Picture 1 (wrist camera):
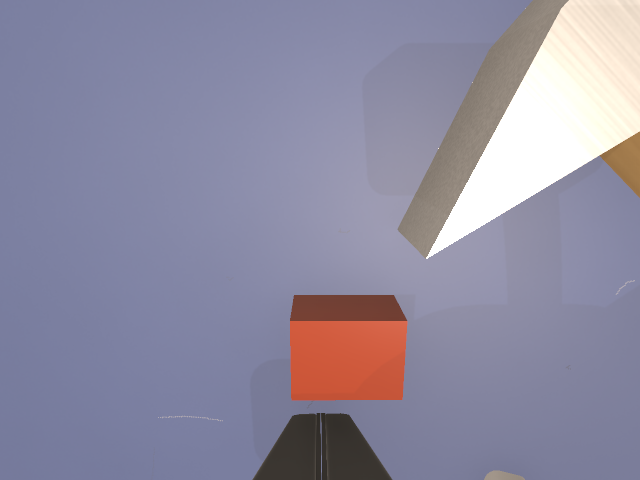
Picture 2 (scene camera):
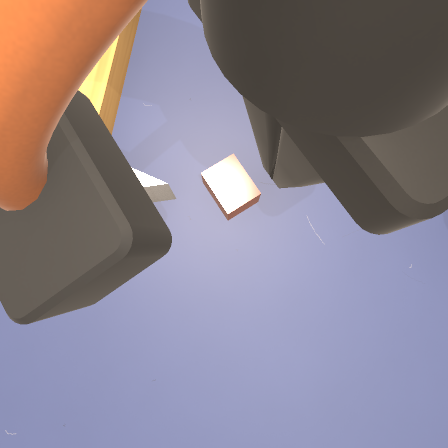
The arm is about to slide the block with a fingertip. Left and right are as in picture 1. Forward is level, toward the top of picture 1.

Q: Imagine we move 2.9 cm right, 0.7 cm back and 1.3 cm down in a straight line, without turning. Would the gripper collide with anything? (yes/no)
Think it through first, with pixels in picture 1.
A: Path of the gripper's tip: (320, 418) to (403, 408)
Height above the table: 0.4 cm to -0.9 cm
After 1.0 cm, a finger hits the table at (346, 409).
Answer: yes
